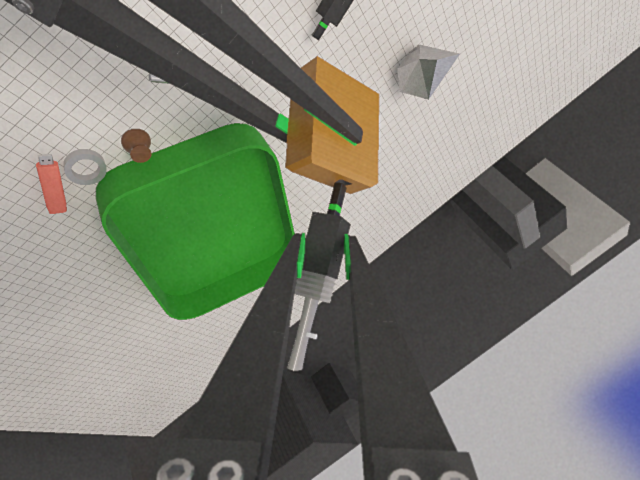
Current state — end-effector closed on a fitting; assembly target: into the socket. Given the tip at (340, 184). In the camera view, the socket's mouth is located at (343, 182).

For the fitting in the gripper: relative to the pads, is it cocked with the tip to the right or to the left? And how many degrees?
right, 12°
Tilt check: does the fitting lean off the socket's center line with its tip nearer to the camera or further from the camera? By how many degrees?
nearer, 7°
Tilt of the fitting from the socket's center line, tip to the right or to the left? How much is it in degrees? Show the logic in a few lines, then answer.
Tip at (340, 184)
50 mm back along its center line: (310, 305)
If it were straight, that would be at (335, 308)
The difference has a component of 26.1 px to the left
At about 2.61 px/mm, that's 26.1 / 2.61 = 10.0 mm
Its back end leans asin(10.0 / 50) = 12° that way, so its tip points to the right
Answer: right, 12°
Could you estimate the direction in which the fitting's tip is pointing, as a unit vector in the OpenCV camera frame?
[0.24, -0.96, 0.12]
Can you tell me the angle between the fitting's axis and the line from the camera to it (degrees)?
76°
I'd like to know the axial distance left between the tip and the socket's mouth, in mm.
1.2 mm
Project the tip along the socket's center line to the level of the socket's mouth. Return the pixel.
(340, 182)
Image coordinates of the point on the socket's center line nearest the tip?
(342, 185)
